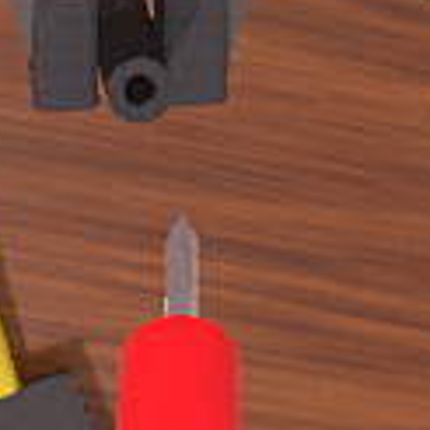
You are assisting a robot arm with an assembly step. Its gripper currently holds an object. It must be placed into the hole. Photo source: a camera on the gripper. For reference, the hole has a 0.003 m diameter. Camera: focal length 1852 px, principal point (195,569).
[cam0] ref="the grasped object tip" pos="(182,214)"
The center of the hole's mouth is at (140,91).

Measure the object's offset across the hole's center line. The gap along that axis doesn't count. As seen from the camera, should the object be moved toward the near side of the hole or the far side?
far
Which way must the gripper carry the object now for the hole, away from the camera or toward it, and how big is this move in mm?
Away from the camera, 1.4 mm.
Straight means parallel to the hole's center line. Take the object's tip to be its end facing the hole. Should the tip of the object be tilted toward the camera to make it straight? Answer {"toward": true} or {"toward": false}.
{"toward": false}
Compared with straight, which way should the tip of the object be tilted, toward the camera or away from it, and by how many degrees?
Away from the camera, 6.0°
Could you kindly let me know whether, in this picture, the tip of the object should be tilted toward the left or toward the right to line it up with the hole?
The tip should be tilted toward the left.
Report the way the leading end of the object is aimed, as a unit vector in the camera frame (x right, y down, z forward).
[0.01, -0.72, 0.70]
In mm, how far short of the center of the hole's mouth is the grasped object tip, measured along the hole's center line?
29.9 mm
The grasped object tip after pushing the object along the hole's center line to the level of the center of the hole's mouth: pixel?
(140,77)
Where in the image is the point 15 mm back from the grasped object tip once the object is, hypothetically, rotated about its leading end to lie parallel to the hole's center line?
(209,300)
